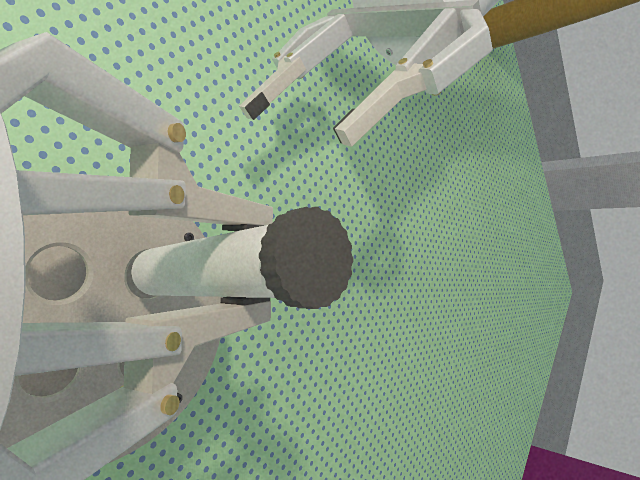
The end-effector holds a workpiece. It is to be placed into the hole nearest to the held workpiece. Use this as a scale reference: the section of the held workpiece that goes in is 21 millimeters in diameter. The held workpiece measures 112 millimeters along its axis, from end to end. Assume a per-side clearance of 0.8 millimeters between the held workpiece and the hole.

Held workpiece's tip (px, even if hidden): (155, 271)
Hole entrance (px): (151, 275)
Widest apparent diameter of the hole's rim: 48 px
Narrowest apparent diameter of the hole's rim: 45 px
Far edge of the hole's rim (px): (173, 277)
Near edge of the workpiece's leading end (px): (133, 269)
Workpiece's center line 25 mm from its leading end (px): (177, 269)
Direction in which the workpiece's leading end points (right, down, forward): [-0.65, 0.09, 0.76]
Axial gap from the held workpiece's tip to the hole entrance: 13.3 mm
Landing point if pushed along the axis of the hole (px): (141, 270)
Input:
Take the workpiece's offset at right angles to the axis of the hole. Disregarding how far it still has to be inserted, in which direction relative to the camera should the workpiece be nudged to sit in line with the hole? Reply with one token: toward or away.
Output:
away
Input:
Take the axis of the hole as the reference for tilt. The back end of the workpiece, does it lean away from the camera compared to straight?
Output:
No
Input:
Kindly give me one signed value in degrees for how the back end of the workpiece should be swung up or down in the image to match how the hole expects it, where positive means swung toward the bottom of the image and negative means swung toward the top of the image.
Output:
+4°
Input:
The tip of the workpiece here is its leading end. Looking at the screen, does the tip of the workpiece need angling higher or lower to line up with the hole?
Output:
Higher
